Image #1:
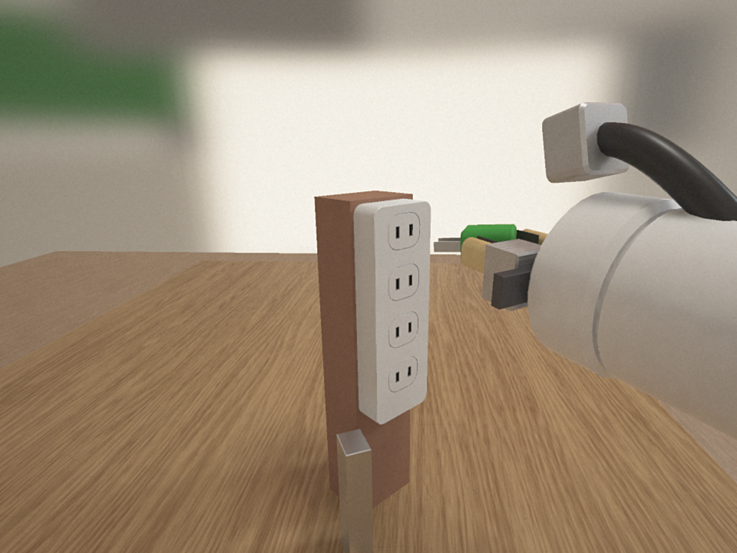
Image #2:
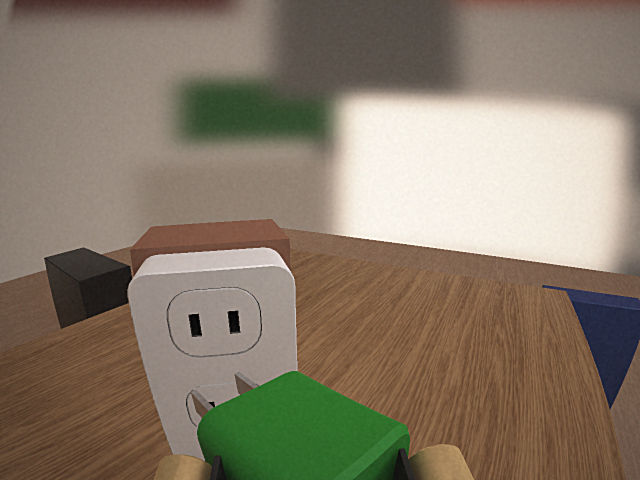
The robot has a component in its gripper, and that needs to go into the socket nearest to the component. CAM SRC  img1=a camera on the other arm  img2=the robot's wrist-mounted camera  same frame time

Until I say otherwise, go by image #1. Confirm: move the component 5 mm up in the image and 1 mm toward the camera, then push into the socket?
Not yet. Tilt the component's tail end 11° down in the image and 26° toward the camera, pivoting on its leading end. Then make that move, and guide it straight in.
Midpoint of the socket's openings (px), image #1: (404, 231)
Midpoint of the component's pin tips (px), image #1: (436, 244)
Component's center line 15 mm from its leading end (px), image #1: (459, 244)
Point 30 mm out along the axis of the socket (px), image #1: (438, 237)
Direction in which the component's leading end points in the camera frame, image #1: [-0.92, -0.02, 0.38]
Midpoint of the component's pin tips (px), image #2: (217, 390)
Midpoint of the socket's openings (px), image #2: (214, 324)
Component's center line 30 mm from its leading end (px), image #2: (294, 454)
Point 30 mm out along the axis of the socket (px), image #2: (216, 379)
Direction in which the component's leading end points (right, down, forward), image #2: [-0.70, -0.10, 0.71]
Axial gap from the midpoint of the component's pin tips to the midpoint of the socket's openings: 29 mm
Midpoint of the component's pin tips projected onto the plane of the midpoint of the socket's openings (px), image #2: (214, 336)
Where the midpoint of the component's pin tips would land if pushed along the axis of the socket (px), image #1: (403, 238)
